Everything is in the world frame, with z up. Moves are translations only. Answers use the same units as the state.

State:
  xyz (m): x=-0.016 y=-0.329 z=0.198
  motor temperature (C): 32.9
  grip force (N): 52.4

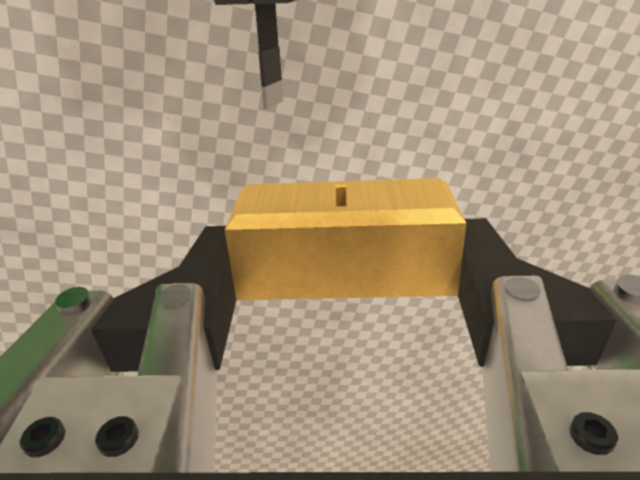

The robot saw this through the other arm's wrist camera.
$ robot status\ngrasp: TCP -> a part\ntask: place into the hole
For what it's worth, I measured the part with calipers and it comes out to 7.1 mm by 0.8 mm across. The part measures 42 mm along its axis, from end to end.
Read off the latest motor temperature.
32.9 C
